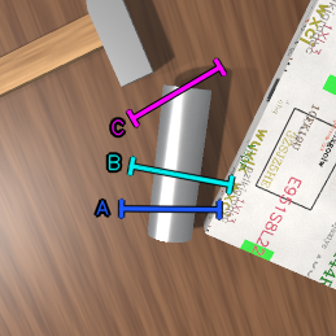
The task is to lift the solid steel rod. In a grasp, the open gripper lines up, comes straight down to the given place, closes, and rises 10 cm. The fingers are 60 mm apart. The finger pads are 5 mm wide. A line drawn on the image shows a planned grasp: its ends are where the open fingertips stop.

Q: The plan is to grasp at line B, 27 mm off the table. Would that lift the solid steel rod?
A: No.
